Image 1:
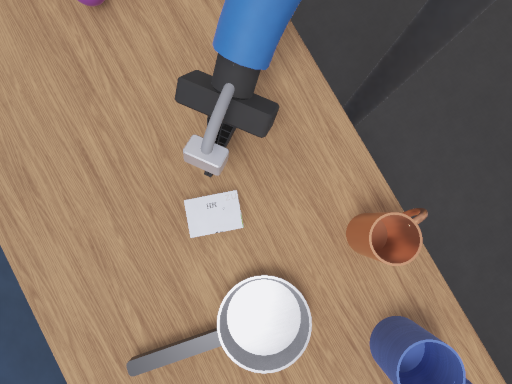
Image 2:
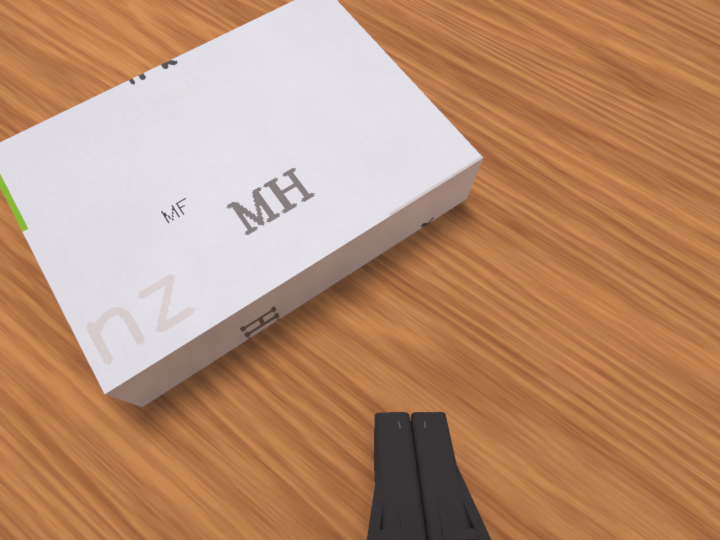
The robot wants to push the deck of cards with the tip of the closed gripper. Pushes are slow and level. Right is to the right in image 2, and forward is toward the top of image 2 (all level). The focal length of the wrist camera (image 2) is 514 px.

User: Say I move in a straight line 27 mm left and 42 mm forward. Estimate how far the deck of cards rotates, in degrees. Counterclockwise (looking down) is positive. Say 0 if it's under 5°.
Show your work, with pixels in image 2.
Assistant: The push goes from (408, 435) to (275, 227).
In image 2, it goes mostly up.
The center of mass is at (241, 176). Projected to the push's height, it's at (244, 184).
The push's line passes through the center of mass.
Pushing up, through the center of mass, slides it with almost no turn.
Answer: 0
